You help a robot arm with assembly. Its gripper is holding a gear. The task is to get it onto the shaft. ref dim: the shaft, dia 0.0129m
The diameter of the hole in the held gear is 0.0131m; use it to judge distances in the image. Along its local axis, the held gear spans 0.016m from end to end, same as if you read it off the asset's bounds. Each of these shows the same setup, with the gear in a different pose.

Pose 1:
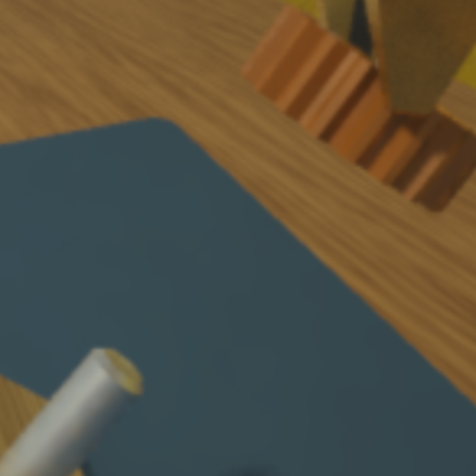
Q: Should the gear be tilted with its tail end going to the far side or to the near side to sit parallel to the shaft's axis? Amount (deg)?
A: 5.2° to the far side
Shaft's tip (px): (123, 365)

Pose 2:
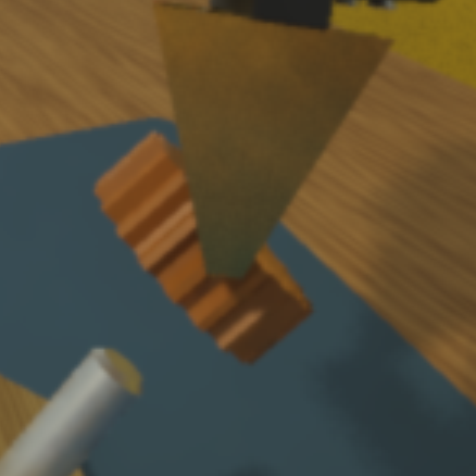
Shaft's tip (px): (123, 365)

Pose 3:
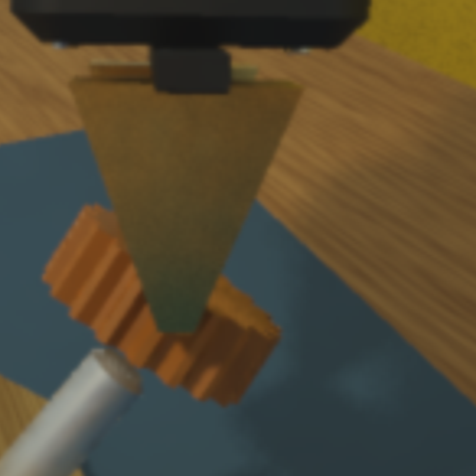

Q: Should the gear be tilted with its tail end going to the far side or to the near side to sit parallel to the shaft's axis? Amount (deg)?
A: 0.3° to the near side
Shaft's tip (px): (123, 365)

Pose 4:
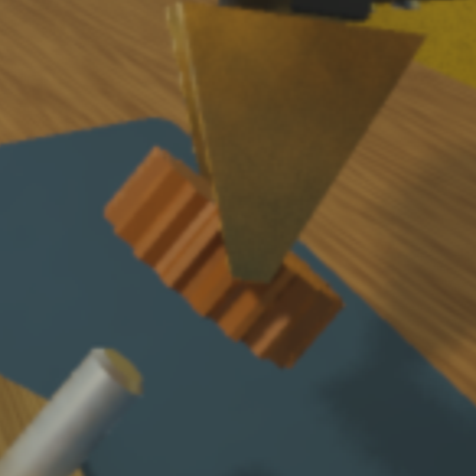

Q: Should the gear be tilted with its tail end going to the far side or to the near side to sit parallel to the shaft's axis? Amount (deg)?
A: 2.0° to the near side
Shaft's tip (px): (123, 365)

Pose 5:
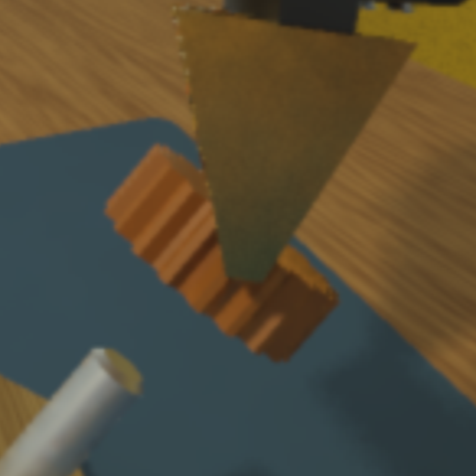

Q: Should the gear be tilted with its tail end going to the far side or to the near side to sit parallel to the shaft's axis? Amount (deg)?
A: 0.0°
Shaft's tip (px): (123, 365)
